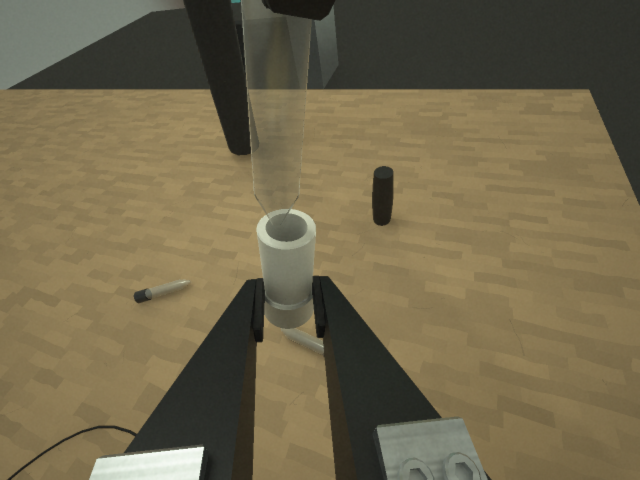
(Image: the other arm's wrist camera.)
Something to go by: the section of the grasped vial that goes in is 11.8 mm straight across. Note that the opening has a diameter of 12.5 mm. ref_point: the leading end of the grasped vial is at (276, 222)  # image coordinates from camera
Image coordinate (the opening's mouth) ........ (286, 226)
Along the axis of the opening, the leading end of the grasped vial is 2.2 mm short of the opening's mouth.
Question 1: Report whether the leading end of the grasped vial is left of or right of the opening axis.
left
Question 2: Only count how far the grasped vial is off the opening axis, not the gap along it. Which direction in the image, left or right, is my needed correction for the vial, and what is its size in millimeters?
Right, 2.8 mm
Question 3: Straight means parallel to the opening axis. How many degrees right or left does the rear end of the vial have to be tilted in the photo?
3° left.
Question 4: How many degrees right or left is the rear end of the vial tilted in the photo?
3° right.
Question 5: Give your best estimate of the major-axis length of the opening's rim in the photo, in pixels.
42 px
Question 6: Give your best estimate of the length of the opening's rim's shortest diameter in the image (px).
28 px
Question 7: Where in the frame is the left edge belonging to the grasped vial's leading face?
(271, 222)
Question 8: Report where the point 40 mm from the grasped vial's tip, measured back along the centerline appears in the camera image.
(277, 66)
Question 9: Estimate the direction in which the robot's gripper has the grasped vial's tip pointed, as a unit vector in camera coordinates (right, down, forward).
[-0.11, 0.70, 0.71]
